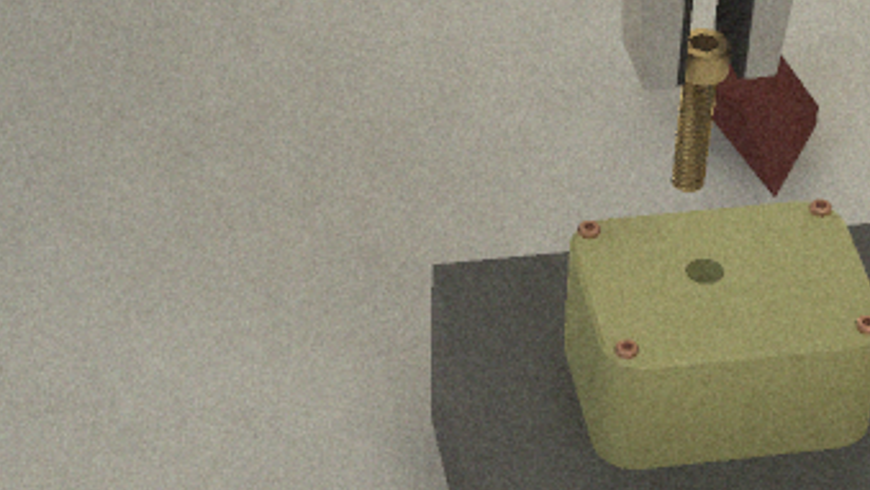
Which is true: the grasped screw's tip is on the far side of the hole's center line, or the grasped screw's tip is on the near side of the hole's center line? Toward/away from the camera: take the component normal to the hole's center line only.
Near side
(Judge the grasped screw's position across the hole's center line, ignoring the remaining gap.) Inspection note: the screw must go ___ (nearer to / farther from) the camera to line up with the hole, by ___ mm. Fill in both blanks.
Farther from, 2.6 mm
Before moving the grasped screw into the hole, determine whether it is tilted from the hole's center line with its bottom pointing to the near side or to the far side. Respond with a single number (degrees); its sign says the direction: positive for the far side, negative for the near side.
0
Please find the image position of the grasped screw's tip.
[687, 182]
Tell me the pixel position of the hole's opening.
[704, 271]
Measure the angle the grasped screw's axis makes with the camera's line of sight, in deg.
52°
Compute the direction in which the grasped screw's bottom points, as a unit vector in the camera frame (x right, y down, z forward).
[-0.06, 0.66, 0.75]
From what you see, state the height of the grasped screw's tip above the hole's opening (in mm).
28.0 mm
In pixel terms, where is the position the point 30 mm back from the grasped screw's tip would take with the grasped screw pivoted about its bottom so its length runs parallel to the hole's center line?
[697, 76]
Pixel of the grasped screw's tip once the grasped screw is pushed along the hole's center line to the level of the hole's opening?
[679, 275]
